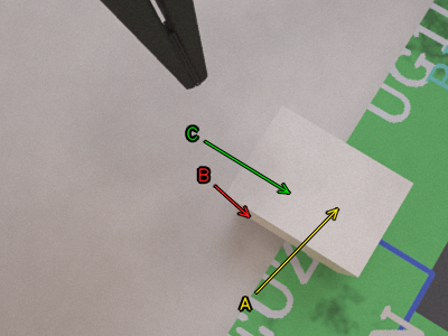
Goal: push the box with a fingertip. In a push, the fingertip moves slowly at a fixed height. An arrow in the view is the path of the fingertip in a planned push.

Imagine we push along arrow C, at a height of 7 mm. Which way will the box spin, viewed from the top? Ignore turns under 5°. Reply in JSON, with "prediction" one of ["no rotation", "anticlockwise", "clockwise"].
{"prediction": "no rotation"}
